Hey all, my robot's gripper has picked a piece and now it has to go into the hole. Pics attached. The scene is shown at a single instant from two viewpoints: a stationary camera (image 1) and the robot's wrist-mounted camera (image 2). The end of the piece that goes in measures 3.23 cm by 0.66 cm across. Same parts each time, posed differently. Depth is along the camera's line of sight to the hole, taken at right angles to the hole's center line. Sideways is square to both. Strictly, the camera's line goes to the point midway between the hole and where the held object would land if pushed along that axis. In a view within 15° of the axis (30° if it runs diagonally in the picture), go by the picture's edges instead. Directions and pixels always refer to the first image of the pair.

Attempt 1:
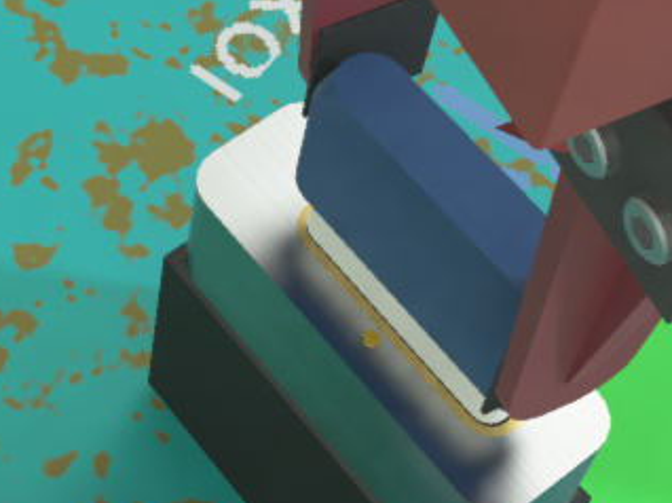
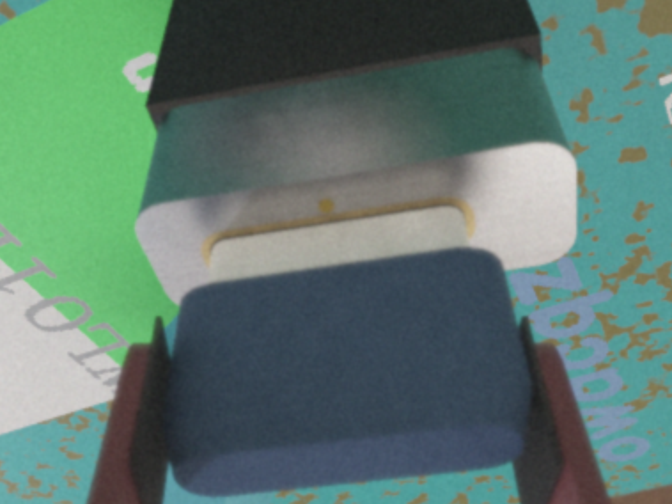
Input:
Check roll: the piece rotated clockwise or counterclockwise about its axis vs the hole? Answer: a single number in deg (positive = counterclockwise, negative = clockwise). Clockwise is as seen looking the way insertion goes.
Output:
0
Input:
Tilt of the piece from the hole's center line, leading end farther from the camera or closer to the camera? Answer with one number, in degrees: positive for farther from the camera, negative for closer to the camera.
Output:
0
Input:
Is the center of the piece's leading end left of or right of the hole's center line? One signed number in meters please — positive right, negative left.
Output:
0.000
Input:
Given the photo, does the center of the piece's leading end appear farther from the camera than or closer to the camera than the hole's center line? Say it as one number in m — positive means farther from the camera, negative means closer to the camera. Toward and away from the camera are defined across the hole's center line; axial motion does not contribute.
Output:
0.000
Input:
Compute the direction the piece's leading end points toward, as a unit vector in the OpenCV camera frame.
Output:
[-0.02, 0.62, 0.79]
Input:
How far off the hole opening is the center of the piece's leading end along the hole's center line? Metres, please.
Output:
0.000 m

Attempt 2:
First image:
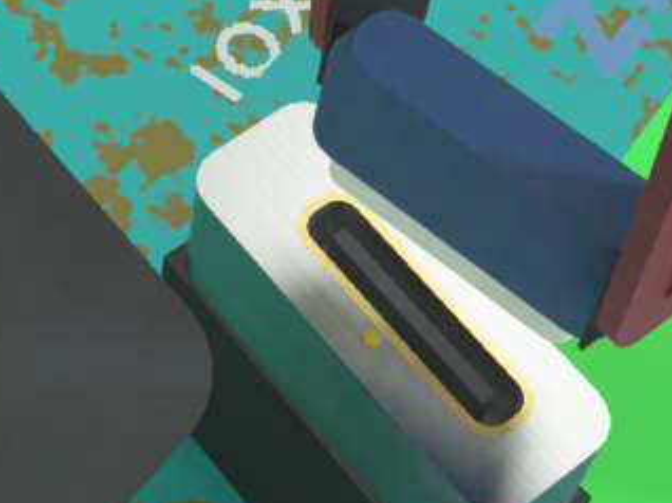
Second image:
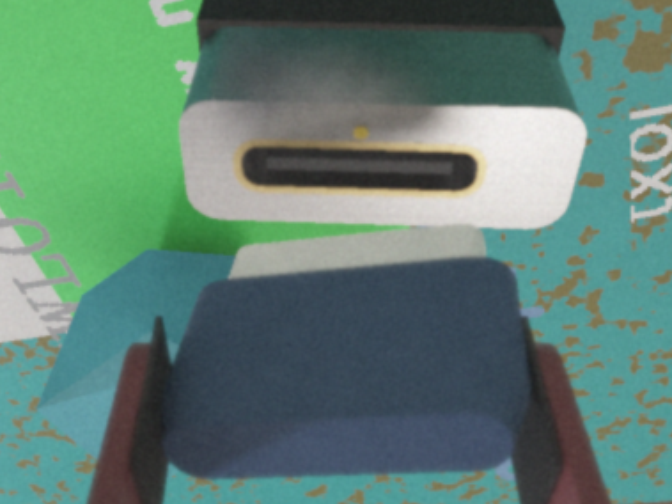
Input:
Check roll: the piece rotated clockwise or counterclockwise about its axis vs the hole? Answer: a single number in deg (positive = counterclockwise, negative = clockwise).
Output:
14
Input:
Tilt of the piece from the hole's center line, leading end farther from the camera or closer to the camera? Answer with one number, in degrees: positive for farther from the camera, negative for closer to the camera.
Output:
7
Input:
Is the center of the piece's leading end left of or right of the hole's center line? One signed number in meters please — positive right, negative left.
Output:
0.002
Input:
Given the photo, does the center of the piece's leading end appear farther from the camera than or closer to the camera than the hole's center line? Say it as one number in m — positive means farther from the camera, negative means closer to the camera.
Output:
0.003
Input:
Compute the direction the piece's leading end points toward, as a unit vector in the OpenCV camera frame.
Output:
[0.00, 0.51, 0.86]
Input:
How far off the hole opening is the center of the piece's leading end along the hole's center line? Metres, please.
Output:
0.013 m

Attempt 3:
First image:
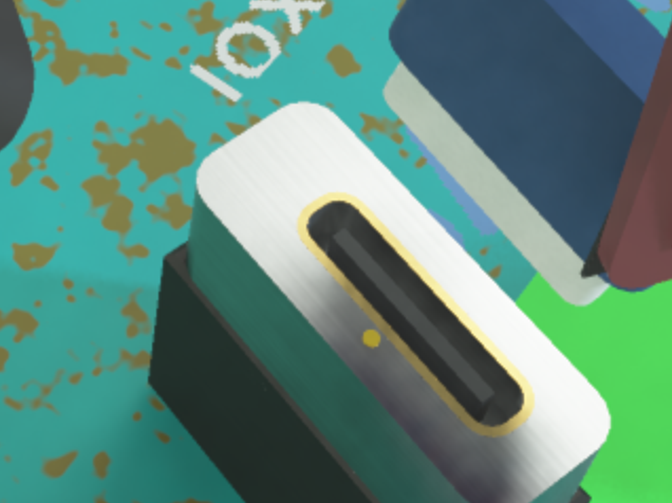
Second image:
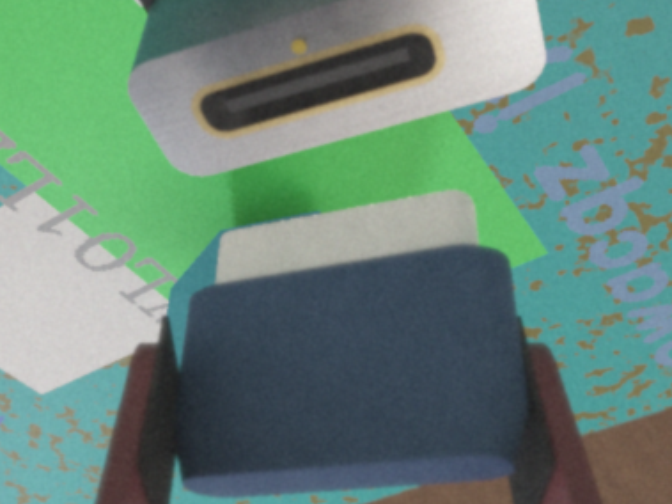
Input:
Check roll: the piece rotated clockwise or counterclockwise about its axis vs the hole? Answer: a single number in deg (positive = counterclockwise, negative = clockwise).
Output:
2
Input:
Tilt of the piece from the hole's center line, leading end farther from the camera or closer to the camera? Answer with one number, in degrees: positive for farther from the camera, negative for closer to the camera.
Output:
-7
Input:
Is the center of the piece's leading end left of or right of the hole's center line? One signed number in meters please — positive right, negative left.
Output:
0.004
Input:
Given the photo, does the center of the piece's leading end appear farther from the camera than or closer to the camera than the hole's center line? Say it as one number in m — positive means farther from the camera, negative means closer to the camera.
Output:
0.008
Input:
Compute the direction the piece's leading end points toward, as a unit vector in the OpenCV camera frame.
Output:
[-0.24, 0.62, 0.75]
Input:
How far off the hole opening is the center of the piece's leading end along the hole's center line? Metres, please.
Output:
0.019 m

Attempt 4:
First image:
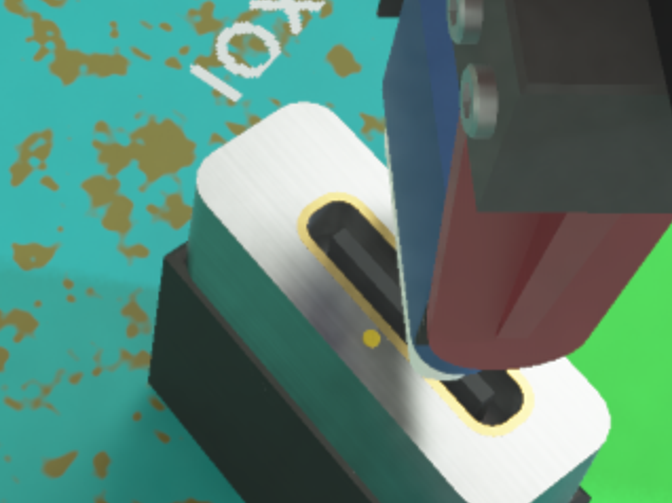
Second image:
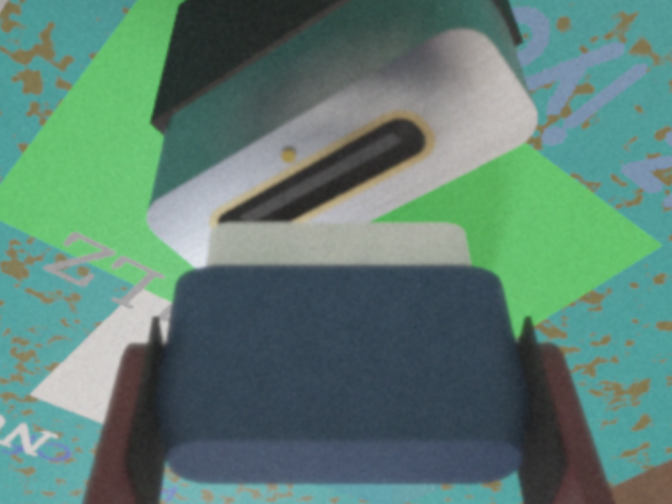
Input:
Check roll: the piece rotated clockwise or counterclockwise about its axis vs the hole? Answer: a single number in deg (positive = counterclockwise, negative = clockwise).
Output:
-36
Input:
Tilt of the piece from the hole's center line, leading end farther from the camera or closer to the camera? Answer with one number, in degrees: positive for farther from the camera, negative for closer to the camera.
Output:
0
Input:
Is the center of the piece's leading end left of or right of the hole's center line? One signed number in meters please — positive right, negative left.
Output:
-0.001
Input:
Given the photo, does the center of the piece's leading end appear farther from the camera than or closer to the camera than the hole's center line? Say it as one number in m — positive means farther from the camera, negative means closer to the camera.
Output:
0.002
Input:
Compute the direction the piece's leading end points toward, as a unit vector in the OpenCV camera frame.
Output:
[-0.02, 0.62, 0.79]
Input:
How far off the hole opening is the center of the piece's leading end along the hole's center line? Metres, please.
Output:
0.010 m
